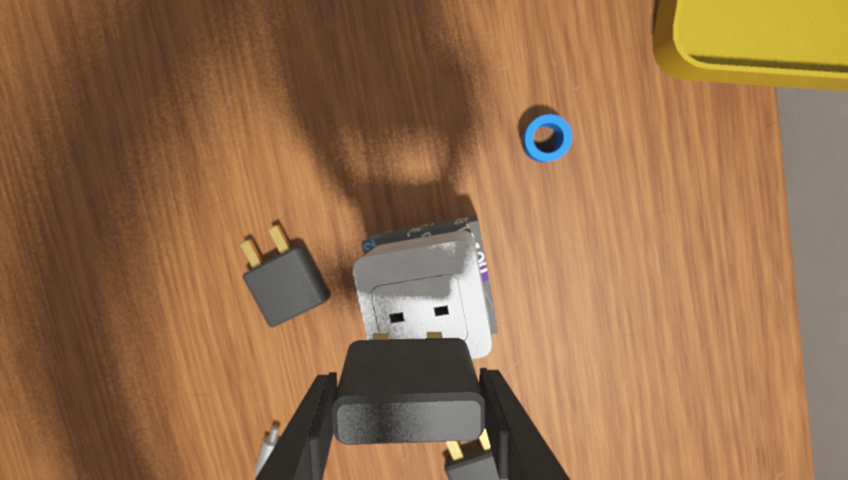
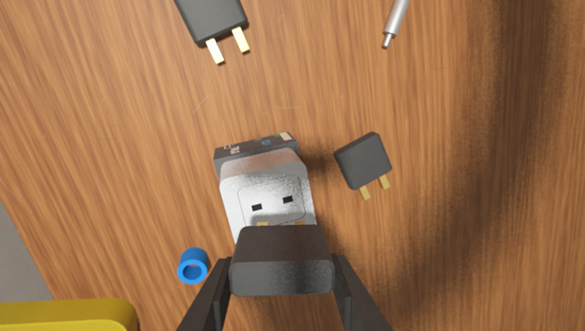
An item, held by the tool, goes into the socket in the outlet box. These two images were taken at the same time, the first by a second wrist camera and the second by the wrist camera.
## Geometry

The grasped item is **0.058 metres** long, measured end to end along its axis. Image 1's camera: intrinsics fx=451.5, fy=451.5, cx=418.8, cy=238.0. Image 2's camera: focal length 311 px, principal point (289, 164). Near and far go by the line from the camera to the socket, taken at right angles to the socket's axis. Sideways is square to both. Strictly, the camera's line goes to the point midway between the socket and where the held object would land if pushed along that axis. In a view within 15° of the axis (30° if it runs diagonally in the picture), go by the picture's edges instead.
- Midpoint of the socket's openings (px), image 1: (418, 314)
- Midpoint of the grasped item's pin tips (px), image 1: (407, 336)
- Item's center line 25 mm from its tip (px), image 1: (408, 365)
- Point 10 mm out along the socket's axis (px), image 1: (416, 320)
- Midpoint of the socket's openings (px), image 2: (272, 203)
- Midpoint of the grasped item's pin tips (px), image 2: (281, 224)
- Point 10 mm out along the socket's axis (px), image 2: (274, 209)
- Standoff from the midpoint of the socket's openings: 30.6 mm
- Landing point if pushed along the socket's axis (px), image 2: (274, 203)
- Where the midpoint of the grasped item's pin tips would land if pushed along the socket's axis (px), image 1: (416, 313)
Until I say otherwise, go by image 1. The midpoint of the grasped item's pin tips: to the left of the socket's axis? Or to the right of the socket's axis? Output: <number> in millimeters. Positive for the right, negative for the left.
-1.0
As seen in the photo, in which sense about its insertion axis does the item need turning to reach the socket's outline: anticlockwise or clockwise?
anticlockwise
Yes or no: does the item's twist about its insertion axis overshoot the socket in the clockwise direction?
Yes
